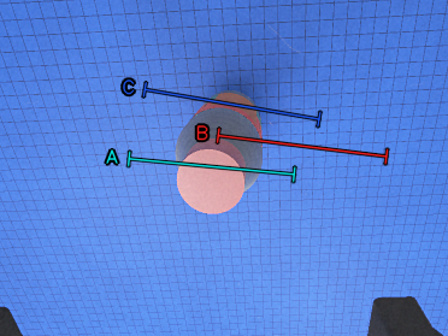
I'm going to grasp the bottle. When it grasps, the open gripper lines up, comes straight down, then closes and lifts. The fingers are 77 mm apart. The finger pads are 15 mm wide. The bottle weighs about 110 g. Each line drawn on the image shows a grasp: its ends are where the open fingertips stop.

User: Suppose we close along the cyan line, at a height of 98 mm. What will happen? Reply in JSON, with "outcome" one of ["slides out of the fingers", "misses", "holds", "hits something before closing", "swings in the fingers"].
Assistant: {"outcome": "holds"}
